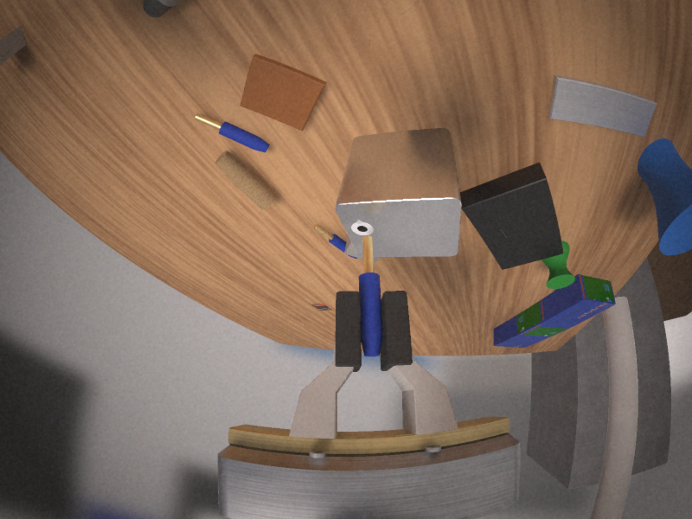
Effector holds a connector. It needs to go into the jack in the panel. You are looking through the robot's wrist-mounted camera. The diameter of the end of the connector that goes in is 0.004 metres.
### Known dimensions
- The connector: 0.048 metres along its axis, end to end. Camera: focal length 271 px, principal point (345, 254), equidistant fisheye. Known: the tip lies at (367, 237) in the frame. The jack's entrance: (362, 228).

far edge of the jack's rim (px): (361, 231)
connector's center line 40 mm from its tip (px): (371, 334)
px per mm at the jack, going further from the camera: 1.3
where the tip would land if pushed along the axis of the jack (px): (369, 224)
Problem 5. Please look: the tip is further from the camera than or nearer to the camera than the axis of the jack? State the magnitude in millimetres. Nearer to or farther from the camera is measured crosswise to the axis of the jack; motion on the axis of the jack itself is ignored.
nearer, 3.8 mm
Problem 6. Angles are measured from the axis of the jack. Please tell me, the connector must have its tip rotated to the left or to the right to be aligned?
To the right.
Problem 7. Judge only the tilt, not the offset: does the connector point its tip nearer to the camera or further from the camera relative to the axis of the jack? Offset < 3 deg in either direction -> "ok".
ok
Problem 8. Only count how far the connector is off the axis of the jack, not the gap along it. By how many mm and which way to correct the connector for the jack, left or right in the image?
2.6 mm left
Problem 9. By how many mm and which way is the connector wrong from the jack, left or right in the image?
2.6 mm right
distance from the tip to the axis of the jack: 4.6 mm
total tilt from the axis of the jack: 10 deg
